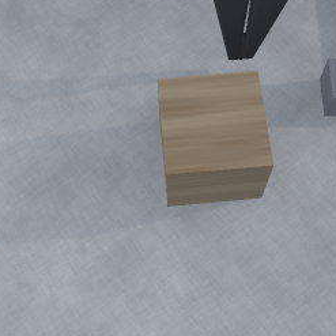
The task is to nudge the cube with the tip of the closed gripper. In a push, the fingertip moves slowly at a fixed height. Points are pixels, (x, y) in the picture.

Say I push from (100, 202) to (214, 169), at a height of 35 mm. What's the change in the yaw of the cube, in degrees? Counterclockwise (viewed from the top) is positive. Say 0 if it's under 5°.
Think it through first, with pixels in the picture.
In the picture, it goes mostly right.
The center of mass is at (211, 140).
The push's line passes below the center of mass.
Pushing right, below the center of mass, turns it counterclockwise.
Answer: 39
